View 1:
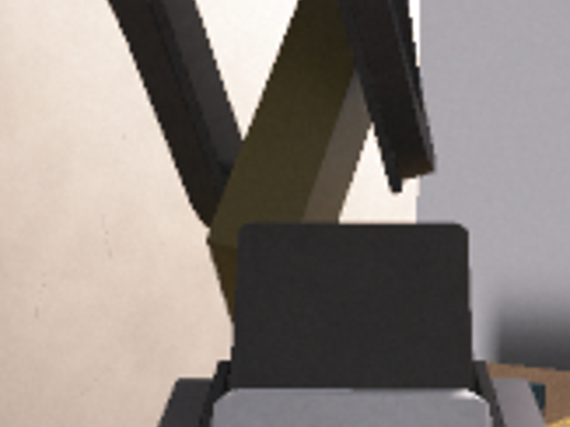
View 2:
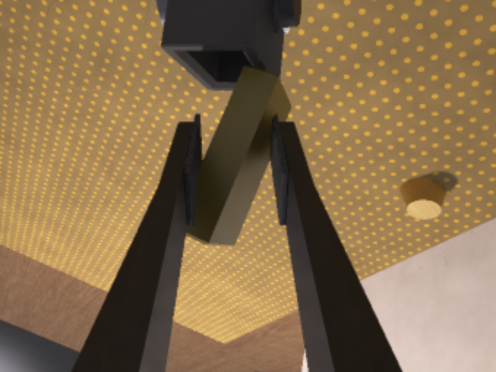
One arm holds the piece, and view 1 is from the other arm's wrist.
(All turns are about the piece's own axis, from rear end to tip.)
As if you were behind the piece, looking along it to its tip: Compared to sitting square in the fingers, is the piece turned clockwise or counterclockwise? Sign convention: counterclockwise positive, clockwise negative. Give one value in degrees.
16

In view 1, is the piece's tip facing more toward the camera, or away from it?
toward

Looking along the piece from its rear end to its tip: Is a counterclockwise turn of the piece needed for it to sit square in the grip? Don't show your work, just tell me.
no

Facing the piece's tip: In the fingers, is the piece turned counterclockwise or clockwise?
clockwise
